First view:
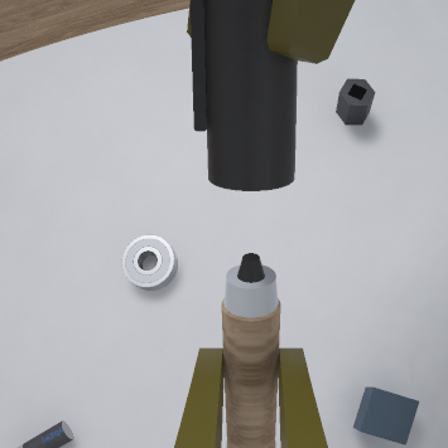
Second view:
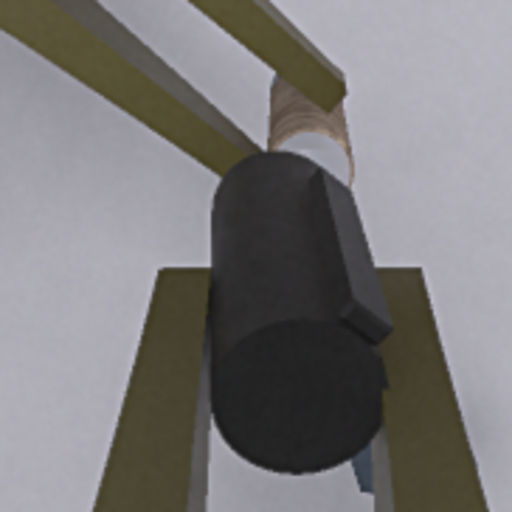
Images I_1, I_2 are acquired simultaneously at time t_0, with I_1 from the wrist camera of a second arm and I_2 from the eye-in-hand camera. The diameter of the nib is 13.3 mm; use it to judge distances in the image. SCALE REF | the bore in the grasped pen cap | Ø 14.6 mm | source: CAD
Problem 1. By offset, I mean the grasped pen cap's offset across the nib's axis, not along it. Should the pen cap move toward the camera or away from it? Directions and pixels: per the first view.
away
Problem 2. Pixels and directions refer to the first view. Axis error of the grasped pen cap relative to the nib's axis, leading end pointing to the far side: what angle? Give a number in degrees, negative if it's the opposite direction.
-4
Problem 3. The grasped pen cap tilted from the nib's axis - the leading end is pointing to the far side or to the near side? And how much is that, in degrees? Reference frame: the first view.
4 degrees to the near side
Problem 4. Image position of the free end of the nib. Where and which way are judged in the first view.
(251, 257)
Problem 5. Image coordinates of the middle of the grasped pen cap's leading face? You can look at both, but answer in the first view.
(251, 178)
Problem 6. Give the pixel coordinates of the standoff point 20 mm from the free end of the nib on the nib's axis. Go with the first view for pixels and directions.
(251, 177)
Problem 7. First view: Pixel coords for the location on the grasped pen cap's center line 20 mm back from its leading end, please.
(251, 82)
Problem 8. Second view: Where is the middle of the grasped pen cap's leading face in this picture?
(275, 210)
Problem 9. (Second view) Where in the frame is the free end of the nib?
(311, 194)
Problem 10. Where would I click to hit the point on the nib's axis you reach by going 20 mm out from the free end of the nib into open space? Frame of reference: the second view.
(314, 236)
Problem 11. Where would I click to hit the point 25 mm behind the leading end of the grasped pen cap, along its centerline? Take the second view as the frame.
(285, 284)
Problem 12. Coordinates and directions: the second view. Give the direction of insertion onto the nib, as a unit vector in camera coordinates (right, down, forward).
[0.01, -0.34, 0.94]
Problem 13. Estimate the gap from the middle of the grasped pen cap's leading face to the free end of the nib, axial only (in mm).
22
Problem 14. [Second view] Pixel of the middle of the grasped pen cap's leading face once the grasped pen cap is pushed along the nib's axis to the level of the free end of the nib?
(277, 166)
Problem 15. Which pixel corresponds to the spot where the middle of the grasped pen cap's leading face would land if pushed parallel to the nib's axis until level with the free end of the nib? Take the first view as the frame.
(251, 271)
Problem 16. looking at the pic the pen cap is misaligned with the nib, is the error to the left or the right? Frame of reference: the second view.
to the left
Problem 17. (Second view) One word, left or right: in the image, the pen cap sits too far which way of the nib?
left
